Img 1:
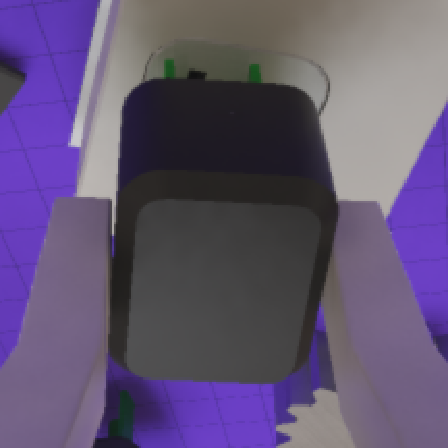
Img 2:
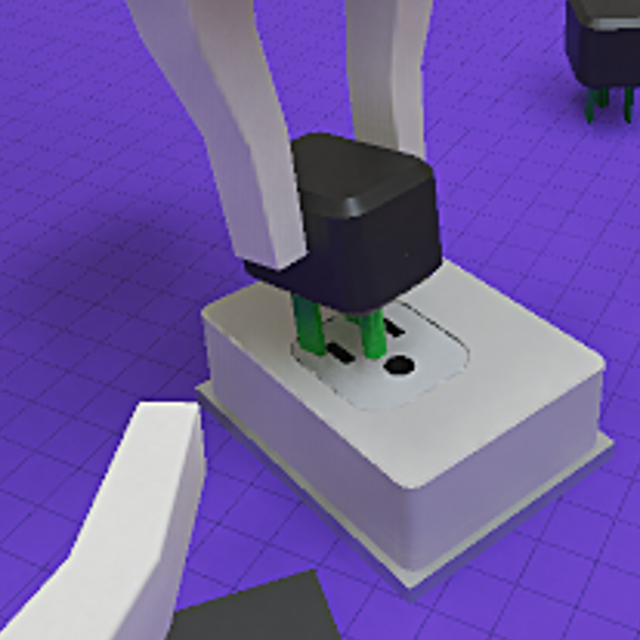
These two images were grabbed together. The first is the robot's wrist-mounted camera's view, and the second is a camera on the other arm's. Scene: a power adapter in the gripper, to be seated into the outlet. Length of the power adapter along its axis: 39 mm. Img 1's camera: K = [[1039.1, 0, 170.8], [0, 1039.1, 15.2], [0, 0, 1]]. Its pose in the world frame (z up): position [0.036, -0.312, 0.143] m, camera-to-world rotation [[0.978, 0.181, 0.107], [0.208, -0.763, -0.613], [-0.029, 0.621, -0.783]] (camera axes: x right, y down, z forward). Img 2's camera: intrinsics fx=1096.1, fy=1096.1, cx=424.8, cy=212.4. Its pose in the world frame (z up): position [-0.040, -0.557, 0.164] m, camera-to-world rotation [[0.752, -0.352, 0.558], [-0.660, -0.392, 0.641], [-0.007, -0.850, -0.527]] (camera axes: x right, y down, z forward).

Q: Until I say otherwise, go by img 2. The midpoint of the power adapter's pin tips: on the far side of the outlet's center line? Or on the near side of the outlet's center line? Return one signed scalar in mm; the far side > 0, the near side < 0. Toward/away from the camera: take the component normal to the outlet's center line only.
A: 1

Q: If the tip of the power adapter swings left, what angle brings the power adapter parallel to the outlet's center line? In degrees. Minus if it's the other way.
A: 4.4

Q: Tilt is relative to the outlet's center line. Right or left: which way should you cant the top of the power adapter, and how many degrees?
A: Right, 4.4 degrees

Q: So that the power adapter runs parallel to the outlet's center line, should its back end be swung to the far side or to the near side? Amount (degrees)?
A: Near side, 6.6°

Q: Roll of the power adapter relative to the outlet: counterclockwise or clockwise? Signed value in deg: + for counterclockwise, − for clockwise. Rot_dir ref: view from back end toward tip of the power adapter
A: 7.7

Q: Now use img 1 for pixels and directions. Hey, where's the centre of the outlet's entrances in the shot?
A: (225, 119)

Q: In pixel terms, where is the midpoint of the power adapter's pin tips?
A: (206, 105)

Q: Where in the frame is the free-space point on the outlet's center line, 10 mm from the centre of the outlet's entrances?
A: (225, 166)

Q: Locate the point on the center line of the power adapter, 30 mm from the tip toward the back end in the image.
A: (215, 242)

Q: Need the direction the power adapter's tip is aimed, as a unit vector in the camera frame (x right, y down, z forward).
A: [-0.01, -0.51, 0.86]

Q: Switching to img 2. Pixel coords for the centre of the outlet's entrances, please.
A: (380, 351)

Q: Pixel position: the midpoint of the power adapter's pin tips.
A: (354, 345)

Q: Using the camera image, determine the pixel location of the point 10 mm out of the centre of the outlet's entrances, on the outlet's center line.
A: (379, 311)

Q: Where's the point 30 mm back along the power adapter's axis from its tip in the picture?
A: (335, 209)

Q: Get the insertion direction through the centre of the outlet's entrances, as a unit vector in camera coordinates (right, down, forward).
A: [0.01, 0.85, 0.53]

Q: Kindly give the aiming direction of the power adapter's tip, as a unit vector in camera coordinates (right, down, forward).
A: [0.09, 0.90, 0.43]

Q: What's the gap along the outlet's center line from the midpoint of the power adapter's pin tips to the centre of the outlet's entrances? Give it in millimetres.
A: 1 mm

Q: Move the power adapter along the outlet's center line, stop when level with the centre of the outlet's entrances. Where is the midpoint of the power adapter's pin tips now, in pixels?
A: (354, 351)

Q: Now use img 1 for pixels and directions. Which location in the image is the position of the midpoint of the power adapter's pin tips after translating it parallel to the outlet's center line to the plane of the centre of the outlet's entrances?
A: (206, 99)
